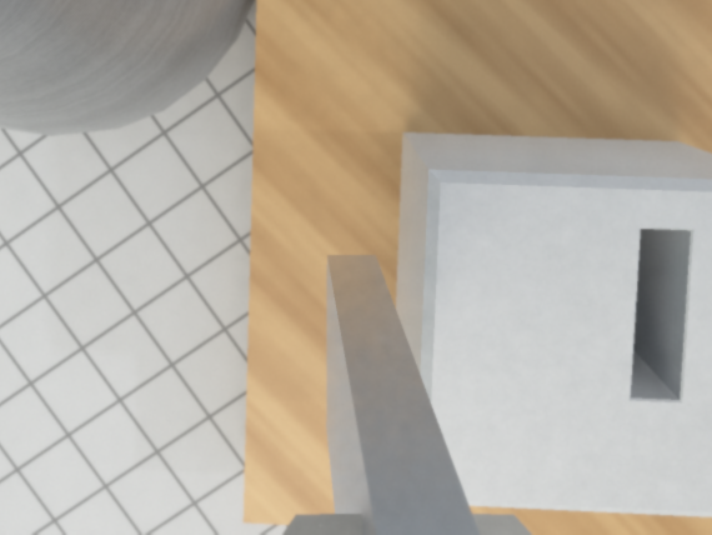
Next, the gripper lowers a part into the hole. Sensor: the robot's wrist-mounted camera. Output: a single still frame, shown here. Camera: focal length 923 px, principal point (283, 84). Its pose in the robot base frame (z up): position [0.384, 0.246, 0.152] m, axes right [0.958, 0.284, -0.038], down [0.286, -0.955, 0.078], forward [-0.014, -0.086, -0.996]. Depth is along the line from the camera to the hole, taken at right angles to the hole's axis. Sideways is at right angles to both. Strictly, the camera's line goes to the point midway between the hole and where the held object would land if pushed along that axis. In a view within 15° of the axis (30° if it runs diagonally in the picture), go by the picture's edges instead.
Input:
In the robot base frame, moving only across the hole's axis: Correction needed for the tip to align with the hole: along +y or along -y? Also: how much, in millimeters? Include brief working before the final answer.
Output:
Move right ≈ 36.2 mm, along [0.67, 0.74, 0.00]
Move to the far side ≈ 19.8 mm, along [0.74, -0.67, 0.00]
y: 36.2 × 0.74 + 19.8 × -0.67 = 13.5 mm
=> 13.5 mm +y

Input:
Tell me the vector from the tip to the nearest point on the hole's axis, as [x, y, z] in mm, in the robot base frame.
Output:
[39.0, 13.5, 0.0]

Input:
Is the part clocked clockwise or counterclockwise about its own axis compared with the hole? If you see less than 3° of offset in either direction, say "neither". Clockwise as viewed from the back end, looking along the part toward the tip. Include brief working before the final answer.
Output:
Across its tip, its midline runs from (326, 341) to (374, 341)
Matched to the hole, that would run from (326, 340) to (374, 342)
So it's rolled about 2° counterclockwise
=> neither

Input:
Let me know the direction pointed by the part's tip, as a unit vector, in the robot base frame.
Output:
[-0.04, -0.01, -1.00]

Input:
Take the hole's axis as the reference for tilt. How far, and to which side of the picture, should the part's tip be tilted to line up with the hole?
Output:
2° to the right

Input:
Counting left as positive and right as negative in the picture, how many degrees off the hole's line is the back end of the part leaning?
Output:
-2°

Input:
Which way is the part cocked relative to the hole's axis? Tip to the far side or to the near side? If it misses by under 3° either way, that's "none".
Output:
none

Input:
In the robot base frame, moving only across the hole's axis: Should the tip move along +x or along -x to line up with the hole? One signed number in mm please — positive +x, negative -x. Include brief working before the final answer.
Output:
Move right ≈ 36.2 mm, along [0.67, 0.74, 0.00]
Move to the far side ≈ 19.8 mm, along [0.74, -0.67, 0.00]
x: 36.2 × 0.67 + 19.8 × 0.74 = 38.9 mm
=> +38.9

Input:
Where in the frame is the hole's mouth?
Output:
(661, 315)

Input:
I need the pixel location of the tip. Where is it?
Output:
(350, 341)

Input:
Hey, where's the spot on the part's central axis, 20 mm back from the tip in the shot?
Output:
(364, 409)

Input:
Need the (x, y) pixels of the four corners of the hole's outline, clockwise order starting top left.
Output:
(641, 229), (691, 230), (680, 400), (631, 398)

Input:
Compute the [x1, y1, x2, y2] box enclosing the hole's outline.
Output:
[631, 229, 691, 400]

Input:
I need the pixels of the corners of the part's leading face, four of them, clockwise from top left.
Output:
(326, 254), (375, 254), (374, 427), (326, 427)

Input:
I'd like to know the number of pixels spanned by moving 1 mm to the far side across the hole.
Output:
7.4

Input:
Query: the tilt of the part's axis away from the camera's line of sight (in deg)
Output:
21

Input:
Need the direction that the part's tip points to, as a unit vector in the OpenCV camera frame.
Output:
[0.00, -0.08, 1.00]

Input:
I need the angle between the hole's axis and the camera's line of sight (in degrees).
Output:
27

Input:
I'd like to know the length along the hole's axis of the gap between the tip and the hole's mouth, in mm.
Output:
6.2

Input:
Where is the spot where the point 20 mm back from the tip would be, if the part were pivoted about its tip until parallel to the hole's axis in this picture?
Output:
(357, 408)

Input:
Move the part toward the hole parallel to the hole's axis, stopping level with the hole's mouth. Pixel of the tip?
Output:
(349, 325)

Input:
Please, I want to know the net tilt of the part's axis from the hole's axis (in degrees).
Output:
2
